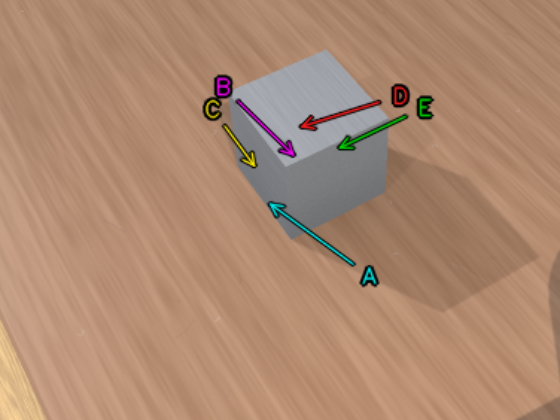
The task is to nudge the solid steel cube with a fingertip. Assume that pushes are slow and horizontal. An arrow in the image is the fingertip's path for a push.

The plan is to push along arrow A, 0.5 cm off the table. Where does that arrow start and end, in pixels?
From (353, 264) to (270, 204)

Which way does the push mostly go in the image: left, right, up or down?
left

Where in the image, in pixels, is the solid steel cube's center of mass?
(309, 143)

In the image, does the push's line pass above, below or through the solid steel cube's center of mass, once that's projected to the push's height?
Below it

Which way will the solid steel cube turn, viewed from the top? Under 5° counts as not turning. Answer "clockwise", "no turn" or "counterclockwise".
clockwise
